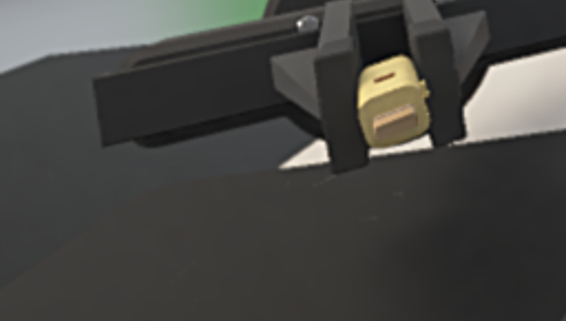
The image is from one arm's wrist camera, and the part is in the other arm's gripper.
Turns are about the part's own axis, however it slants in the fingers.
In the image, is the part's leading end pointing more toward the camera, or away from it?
toward

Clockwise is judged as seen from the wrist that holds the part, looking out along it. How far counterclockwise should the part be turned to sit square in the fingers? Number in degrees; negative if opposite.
8
